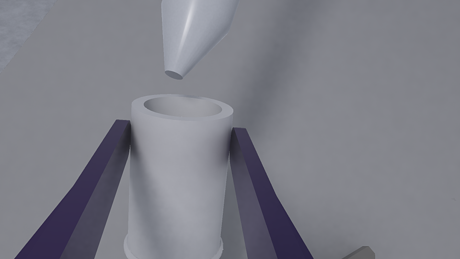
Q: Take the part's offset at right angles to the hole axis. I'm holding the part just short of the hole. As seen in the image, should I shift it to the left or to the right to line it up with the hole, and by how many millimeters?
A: To the right, 4 mm
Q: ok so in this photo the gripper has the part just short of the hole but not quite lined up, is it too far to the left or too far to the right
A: too far to the left
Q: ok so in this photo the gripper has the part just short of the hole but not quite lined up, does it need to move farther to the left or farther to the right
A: farther to the right
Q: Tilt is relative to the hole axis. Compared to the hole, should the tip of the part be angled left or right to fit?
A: Right.
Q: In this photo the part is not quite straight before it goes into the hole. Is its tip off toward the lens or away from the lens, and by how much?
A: Toward the lens, 31.6°
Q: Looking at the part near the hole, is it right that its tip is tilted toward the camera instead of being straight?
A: Yes
